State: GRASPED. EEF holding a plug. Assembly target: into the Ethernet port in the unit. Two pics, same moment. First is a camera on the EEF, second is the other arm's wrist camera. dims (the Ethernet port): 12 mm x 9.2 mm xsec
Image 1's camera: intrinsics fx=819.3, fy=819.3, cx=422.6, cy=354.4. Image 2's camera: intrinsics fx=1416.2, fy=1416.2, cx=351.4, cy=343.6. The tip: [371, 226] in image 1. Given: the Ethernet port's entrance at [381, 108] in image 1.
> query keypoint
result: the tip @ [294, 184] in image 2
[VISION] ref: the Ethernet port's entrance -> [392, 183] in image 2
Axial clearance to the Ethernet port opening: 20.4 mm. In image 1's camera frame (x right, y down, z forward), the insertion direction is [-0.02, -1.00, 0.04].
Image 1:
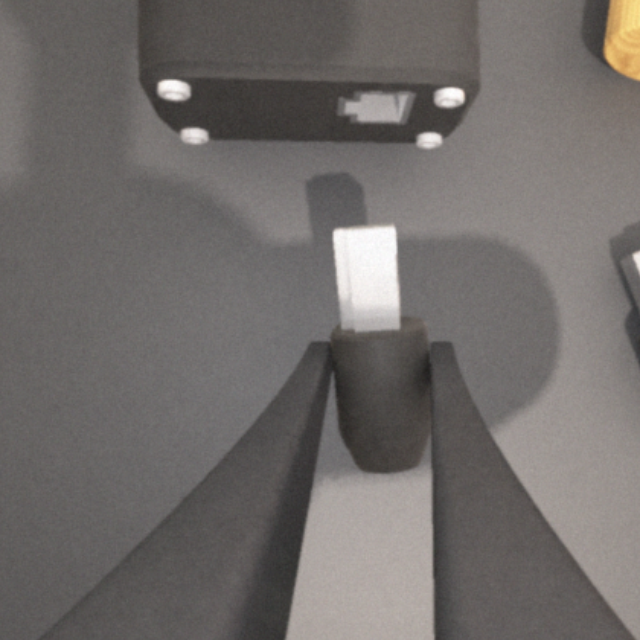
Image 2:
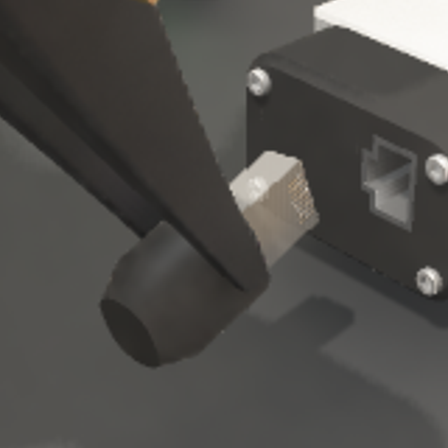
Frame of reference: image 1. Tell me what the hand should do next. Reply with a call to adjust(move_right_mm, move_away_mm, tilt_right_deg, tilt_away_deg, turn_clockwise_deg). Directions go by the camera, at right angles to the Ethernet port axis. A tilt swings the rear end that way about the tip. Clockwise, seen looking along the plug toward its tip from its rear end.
adjust(1.9, 7.1, -3, -14, 8)

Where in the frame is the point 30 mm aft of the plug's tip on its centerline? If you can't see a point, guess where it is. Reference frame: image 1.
[386, 419]

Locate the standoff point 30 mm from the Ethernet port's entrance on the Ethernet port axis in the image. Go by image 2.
[260, 253]

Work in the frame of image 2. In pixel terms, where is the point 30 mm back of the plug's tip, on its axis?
[161, 304]

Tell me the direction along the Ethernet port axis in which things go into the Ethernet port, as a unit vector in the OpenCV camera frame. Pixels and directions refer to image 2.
[0.68, -0.42, 0.61]

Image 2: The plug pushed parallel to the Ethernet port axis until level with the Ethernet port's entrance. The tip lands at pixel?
[383, 141]

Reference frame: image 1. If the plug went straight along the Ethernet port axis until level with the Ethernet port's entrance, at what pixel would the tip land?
[368, 92]

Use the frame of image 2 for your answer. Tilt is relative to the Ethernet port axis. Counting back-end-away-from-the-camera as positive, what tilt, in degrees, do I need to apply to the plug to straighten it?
-6 degrees

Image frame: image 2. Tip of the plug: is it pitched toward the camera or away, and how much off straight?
Toward, 6°

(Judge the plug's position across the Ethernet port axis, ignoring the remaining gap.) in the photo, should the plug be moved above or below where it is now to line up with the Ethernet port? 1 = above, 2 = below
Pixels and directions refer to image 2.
2

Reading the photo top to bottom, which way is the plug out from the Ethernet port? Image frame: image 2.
Toward the top
